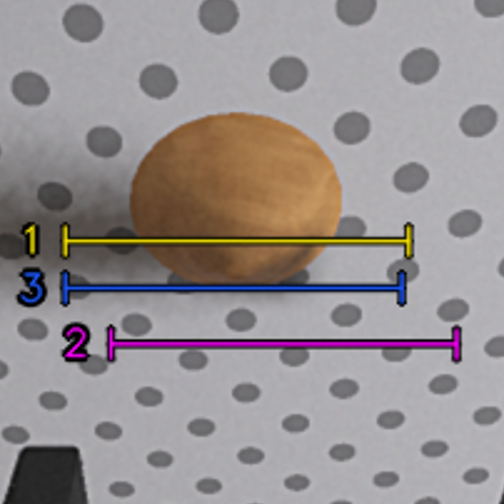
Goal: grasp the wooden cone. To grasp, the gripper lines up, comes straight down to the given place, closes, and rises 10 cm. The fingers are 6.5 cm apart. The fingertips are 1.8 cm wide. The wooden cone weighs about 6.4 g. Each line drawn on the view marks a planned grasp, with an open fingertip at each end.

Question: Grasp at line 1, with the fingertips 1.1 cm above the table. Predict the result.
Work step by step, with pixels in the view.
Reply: Open fingertips: (65, 241) and (408, 241)
Way in: clear.
The fingers overlap it by 1.0 cm from their tips.
They meet a corner or a slope.
That's too steep for friction to hold.
Answer: It slips out of the fingers as they lift.
